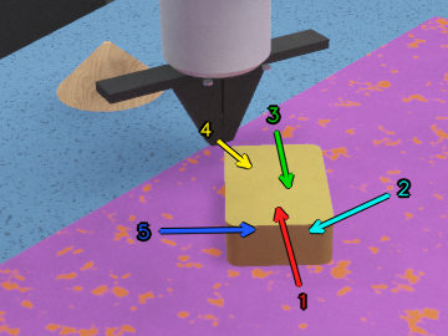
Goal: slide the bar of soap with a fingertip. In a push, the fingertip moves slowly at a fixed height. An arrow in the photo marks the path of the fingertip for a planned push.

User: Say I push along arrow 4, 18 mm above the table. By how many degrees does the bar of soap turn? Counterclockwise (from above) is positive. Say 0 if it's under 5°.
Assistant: 0
